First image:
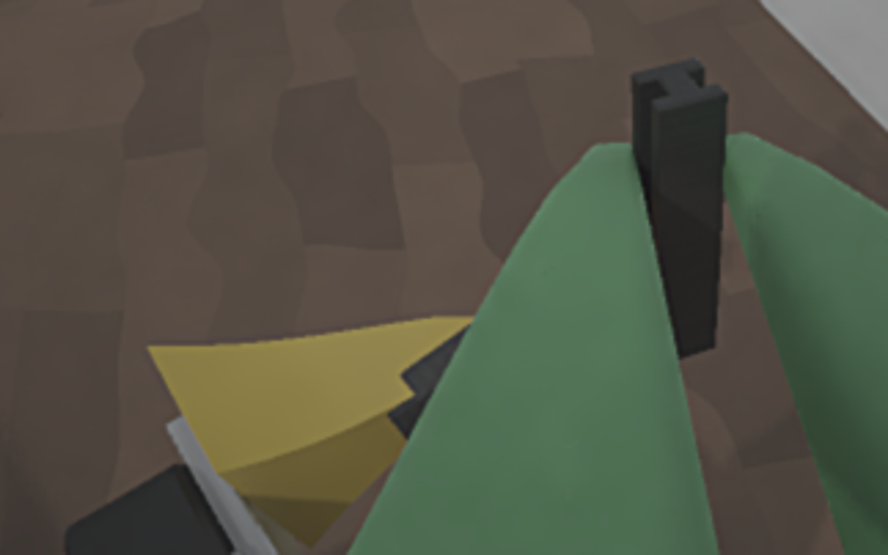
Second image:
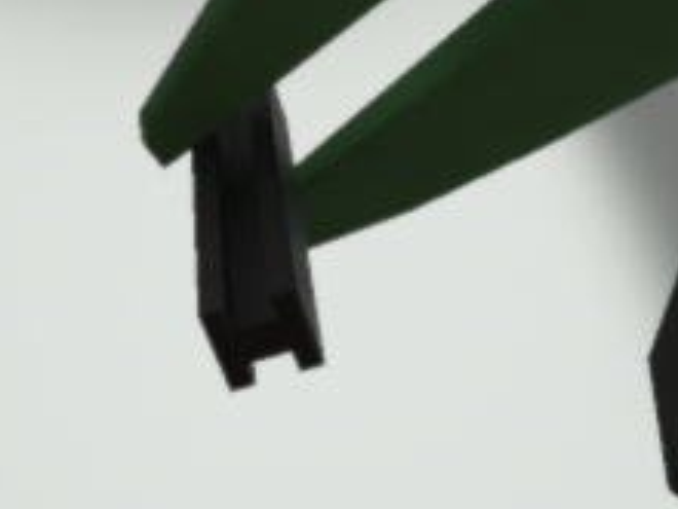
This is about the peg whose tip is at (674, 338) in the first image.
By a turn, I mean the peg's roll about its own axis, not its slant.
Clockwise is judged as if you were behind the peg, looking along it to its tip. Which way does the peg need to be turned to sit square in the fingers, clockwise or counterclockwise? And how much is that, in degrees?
Clockwise, 17.1 degrees

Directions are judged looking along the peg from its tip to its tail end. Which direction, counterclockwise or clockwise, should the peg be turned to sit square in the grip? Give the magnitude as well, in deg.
Counterclockwise, 17.1 degrees

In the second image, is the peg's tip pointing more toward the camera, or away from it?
Toward

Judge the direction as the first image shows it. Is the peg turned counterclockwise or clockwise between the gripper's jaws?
Counterclockwise
